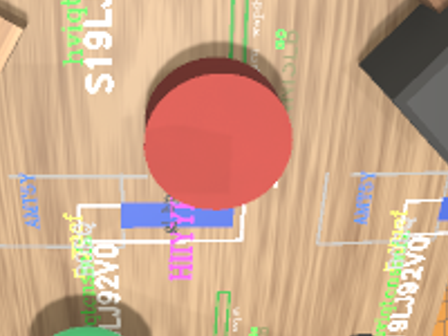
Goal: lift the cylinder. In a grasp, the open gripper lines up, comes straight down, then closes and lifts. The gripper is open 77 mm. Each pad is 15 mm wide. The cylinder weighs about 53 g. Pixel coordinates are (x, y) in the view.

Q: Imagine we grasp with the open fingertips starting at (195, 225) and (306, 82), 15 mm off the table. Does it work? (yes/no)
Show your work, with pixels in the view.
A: Way in: clear.
The fingers overlap it by 6 mm from their tips.
Width at the pads: 55 mm
Once gripped, the pads press on it about 20° from head-on.
Weight: about 53 g
Center of mass: (216, 134), 15 mm horizontally from the middle of where it's gripped
The pads can hold that.
Answer: yes
